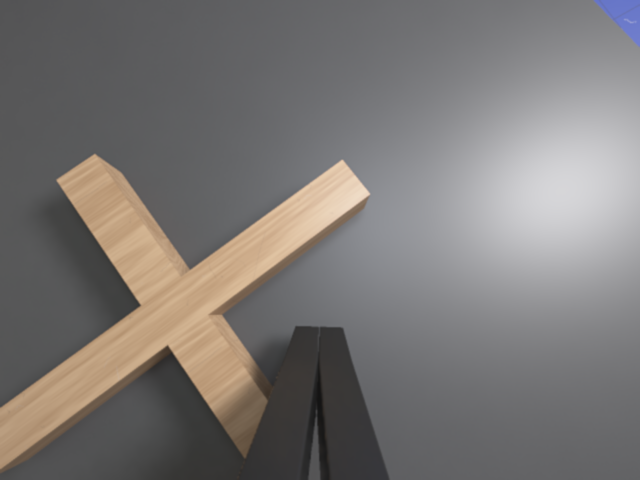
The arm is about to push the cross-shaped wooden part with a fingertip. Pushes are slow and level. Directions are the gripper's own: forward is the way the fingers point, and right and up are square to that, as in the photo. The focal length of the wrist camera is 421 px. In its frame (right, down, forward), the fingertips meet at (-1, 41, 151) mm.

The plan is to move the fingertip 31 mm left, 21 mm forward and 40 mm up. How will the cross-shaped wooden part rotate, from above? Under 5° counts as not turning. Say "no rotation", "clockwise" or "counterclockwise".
counterclockwise
